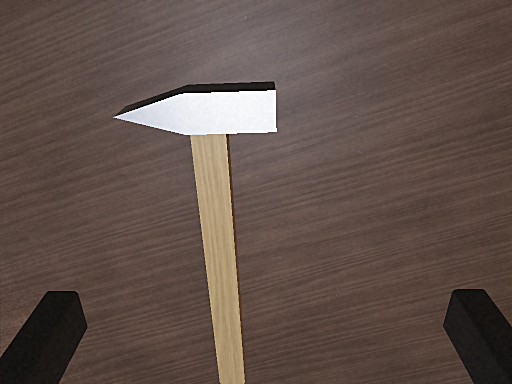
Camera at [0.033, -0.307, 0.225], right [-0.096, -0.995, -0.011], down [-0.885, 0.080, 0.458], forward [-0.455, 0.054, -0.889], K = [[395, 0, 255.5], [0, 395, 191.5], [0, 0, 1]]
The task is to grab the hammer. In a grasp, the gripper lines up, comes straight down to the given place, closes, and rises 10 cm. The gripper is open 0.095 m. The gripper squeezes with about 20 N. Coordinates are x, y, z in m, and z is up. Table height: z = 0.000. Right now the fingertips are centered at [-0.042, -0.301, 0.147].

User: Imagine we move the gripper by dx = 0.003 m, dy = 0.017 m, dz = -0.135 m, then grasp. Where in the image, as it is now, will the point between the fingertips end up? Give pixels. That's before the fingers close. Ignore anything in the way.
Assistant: [232, 134]

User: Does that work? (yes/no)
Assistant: yes

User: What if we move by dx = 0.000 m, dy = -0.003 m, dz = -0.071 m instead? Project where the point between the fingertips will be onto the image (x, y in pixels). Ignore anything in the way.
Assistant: [270, 187]

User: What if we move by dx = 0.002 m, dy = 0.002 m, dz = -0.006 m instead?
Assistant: [256, 288]
